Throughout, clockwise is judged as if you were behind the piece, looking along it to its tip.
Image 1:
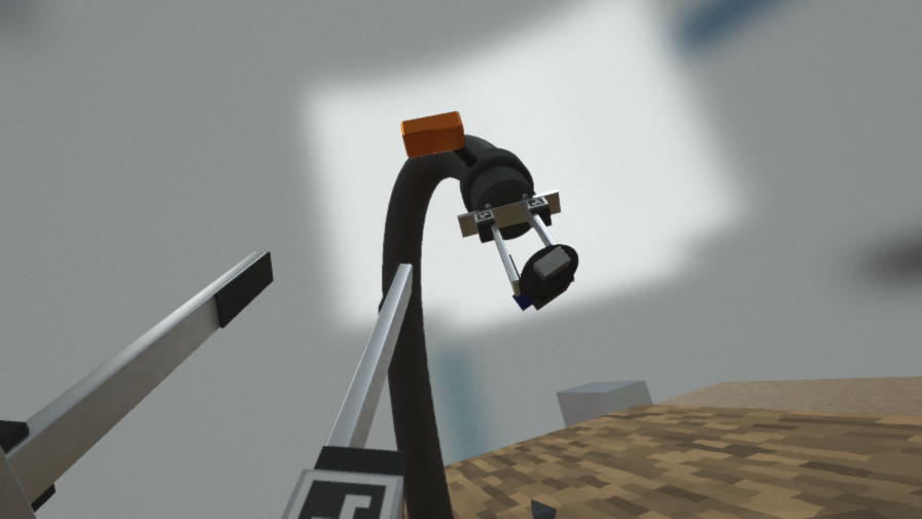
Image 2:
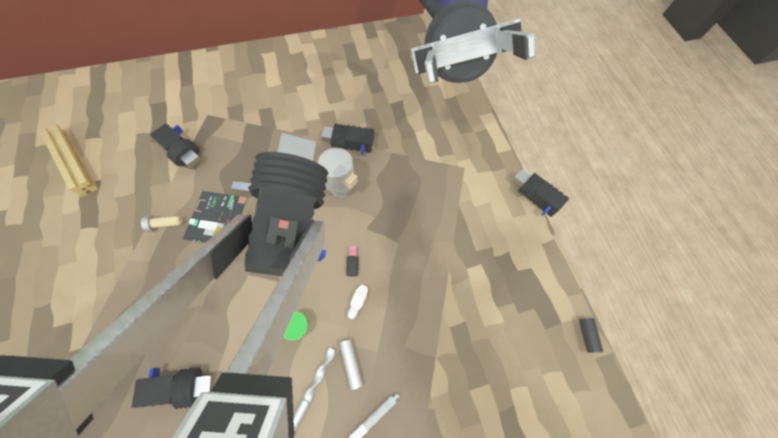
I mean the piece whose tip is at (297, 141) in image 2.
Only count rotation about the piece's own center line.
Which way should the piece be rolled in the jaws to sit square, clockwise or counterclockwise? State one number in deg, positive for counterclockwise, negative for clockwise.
+21
